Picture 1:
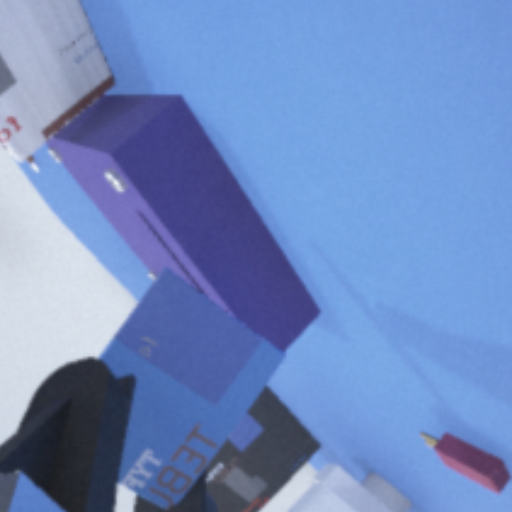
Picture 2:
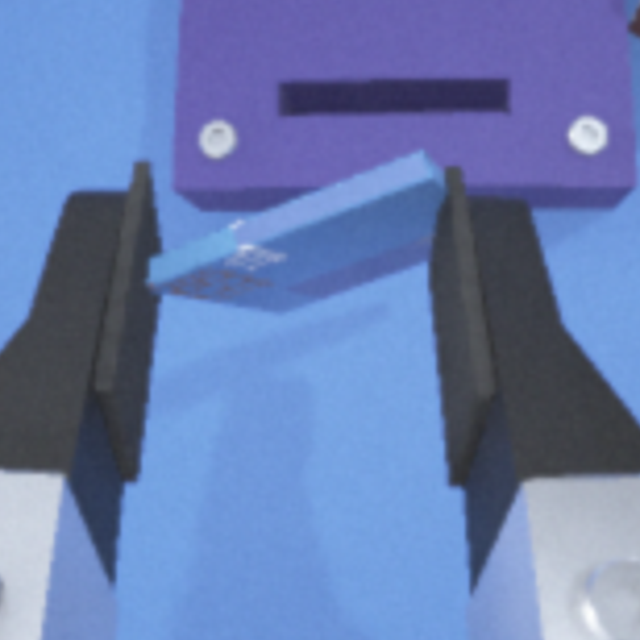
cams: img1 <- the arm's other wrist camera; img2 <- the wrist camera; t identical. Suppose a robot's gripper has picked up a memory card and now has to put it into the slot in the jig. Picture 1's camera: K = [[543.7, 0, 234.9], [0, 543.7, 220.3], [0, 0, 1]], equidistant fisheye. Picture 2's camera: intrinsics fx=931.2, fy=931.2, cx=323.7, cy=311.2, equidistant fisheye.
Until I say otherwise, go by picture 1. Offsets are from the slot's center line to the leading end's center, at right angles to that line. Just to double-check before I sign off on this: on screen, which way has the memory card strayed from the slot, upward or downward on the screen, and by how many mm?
Downward, 12 mm

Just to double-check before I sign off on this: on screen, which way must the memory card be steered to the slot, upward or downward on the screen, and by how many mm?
Upward, 12 mm

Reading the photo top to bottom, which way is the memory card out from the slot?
Toward the bottom

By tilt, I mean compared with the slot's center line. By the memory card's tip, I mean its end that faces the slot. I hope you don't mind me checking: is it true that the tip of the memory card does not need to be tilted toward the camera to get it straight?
Yes

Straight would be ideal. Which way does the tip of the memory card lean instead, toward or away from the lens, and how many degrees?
Toward the lens, 5°

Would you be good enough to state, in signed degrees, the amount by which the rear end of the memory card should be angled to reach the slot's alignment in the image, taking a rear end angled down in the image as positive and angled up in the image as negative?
-10°

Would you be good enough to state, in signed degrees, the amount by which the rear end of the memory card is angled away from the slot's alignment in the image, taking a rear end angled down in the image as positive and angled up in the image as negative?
+10°

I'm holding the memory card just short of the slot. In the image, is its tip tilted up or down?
Up

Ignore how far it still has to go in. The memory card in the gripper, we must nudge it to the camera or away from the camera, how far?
Away from the camera, 16 mm.
